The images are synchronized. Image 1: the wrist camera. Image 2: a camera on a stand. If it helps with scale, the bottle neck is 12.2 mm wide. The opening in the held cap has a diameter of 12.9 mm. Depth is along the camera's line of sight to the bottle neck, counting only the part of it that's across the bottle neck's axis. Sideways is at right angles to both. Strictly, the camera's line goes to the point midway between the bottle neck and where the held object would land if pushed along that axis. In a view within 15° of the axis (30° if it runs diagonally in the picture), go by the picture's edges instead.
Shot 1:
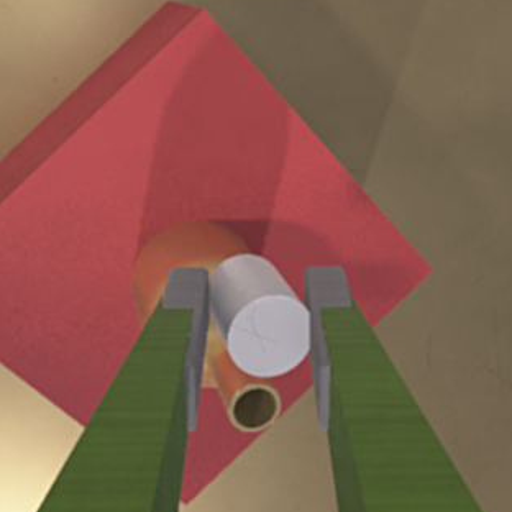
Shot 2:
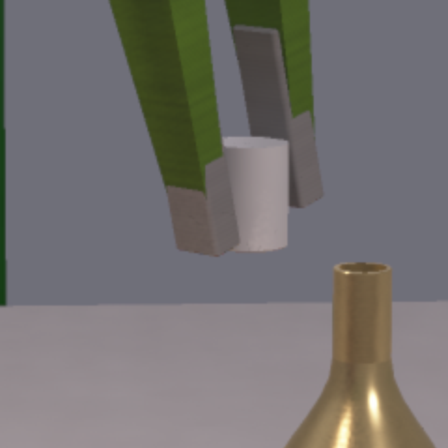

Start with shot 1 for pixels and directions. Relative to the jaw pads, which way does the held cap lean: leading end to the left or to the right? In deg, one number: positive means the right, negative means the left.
-14

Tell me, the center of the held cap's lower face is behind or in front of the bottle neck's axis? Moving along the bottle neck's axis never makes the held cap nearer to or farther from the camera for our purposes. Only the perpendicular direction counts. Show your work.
Shot 1: leading end at (243, 290), bottle neck at (255, 408)
Shot 2: leading end at (248, 245), bottle neck at (362, 267)
Let g be the gap along the axis, d the offset away from shot 1's camera, and s the offset to the right in shot 1
s ≈ 9.5 mm
In shot 1 it looks -22.5 mm out along the axis: 0.56 g + 0.83 d - 0.04 s = -22.5
In shot 2 it looks 4.3 mm out along the axis: 0.98 g - 0.05 d + 0.19 s = 4.3
Solving: g = 1.1 mm, d = -27.4 mm
Answer: in front
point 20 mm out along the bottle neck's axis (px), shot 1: (279, 460)
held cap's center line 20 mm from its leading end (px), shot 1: (268, 331)
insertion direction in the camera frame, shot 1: [-0.26, -0.28, 0.93]
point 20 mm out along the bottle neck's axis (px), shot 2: (363, 170)
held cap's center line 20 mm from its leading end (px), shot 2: (249, 151)
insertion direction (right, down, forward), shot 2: [0.00, 0.99, 0.13]
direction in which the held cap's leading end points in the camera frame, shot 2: [0.00, 0.99, 0.13]
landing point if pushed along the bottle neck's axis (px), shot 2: (248, 250)
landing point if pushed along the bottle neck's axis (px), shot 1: (241, 288)
